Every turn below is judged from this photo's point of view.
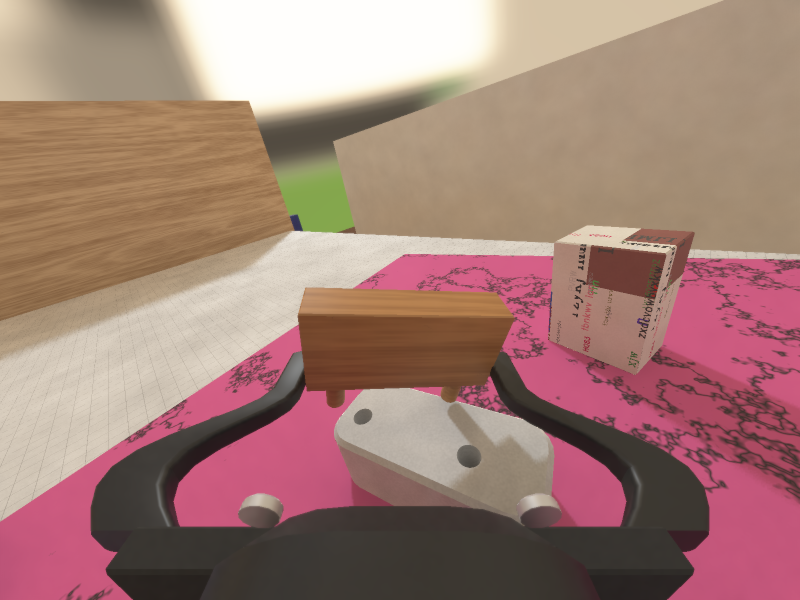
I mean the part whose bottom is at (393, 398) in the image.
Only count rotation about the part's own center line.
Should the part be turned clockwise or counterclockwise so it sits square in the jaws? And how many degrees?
clockwise, 7°
